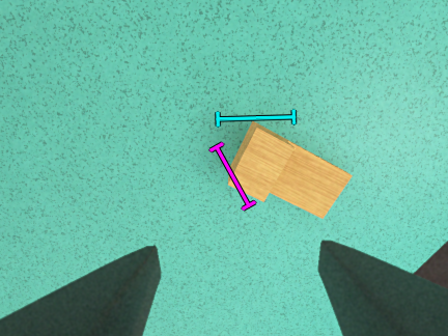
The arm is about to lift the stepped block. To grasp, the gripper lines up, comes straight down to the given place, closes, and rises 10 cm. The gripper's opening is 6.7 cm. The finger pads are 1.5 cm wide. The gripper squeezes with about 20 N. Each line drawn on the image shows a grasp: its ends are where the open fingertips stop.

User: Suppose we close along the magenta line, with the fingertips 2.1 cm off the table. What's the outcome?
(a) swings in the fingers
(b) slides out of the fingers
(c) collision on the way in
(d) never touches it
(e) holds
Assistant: b
